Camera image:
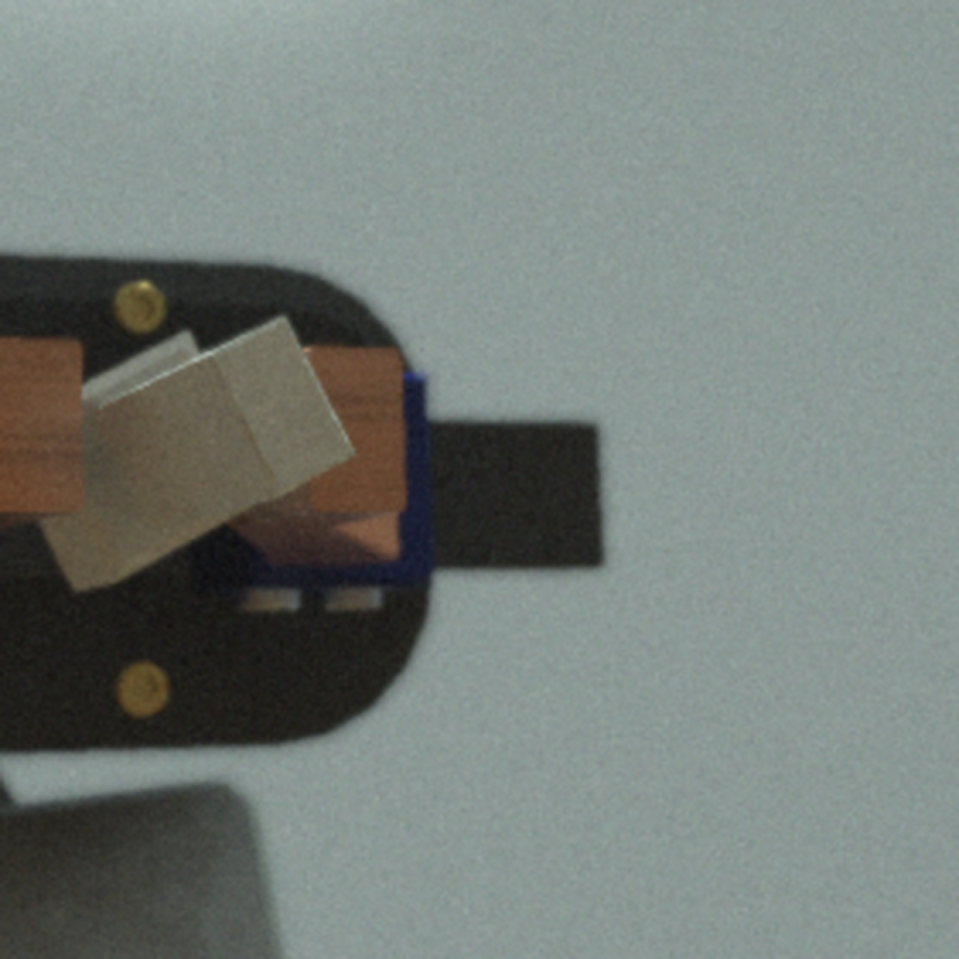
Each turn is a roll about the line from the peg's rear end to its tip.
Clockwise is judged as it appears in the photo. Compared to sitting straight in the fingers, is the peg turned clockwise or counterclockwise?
Counterclockwise

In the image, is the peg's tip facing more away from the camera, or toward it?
Toward

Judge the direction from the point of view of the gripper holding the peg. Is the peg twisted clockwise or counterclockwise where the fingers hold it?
Clockwise

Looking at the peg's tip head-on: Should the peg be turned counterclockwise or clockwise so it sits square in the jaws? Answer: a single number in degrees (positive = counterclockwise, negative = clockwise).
-27

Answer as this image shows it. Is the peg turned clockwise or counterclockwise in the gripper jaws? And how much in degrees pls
Counterclockwise, 27 degrees
